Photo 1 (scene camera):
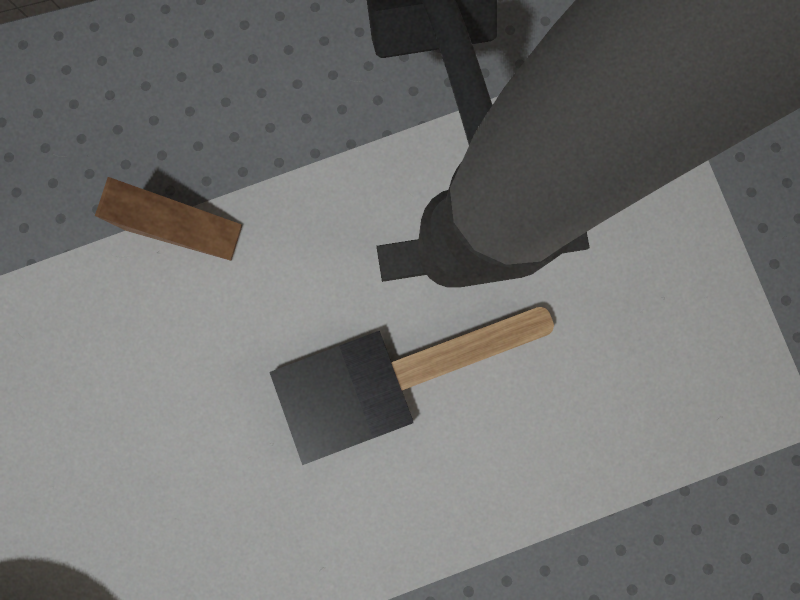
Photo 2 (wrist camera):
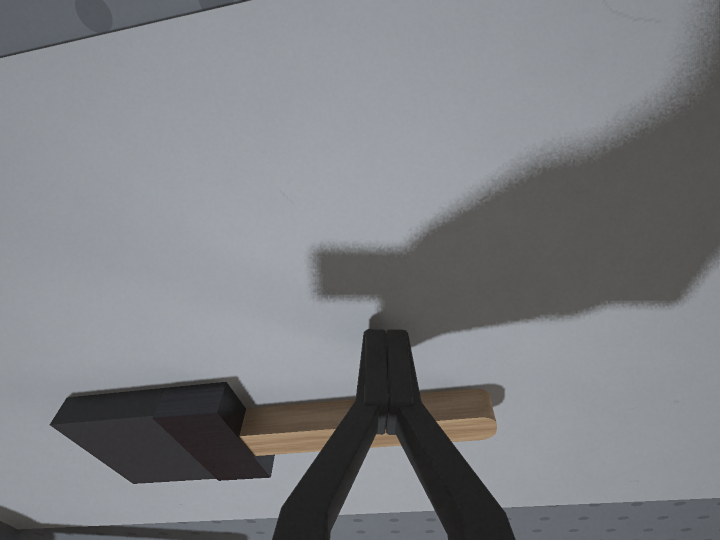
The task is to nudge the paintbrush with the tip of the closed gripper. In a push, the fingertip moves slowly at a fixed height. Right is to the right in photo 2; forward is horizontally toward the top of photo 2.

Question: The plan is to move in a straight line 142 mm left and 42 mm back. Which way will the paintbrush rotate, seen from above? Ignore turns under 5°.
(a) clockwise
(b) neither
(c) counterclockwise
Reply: b

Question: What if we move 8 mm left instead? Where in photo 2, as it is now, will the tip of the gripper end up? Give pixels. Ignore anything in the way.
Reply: (359, 345)

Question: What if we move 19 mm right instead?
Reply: (441, 347)
